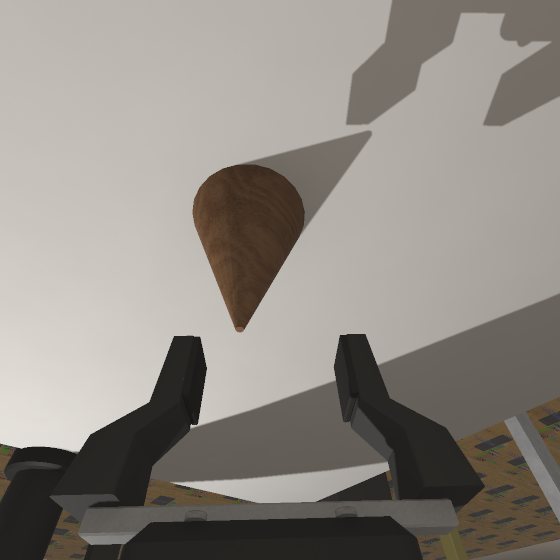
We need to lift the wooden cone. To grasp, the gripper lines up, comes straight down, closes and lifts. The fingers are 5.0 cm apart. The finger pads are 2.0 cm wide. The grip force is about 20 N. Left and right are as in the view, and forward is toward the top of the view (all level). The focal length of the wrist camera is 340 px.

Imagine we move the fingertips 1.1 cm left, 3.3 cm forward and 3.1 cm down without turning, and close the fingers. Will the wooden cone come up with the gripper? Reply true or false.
false

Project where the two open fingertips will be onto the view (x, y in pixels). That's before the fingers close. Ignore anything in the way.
[175, 233] and [305, 233]

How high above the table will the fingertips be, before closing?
7.6 cm

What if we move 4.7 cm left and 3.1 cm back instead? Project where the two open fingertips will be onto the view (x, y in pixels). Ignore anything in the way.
[106, 399] and [222, 397]

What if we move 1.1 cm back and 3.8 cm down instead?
[218, 303] and [321, 302]

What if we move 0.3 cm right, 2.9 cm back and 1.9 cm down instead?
[225, 359] and [330, 358]

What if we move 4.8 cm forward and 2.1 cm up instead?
[162, 298] and [370, 296]
